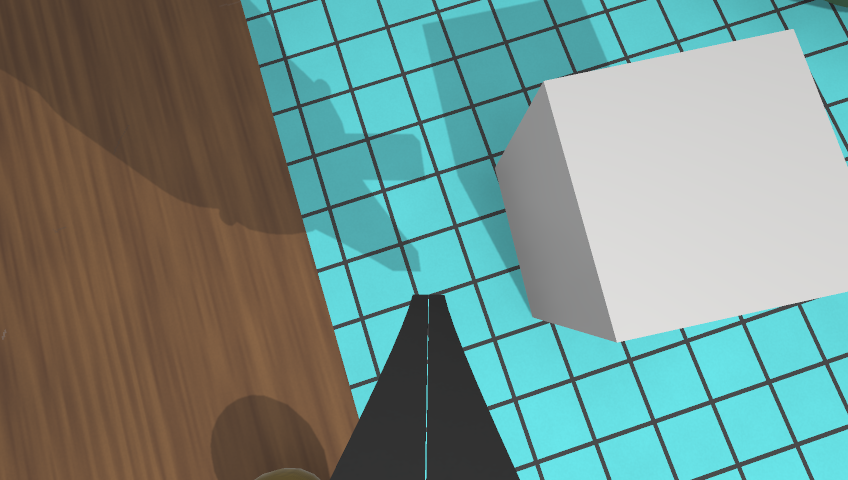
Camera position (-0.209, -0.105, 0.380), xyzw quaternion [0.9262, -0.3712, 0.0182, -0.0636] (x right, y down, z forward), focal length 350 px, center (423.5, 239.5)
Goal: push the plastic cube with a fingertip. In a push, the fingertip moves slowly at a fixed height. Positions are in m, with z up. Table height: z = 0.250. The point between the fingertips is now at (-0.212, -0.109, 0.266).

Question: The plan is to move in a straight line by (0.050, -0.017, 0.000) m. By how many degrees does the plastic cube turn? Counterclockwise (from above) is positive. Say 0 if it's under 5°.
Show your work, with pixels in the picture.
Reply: The push goes from (428, 301) to (574, 232).
In the picture, it goes mostly right.
The center of mass is at (632, 207). Projected to the push's height, it's at (609, 215).
The push's line passes through the center of mass.
Pushing right, through the center of mass, slides it with almost no turn.
Answer: 0

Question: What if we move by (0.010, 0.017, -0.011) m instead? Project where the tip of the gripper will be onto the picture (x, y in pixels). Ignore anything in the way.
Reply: (416, 247)

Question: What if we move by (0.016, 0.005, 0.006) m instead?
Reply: (453, 254)

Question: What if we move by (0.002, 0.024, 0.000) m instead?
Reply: (382, 241)

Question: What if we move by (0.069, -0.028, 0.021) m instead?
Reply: (683, 201)
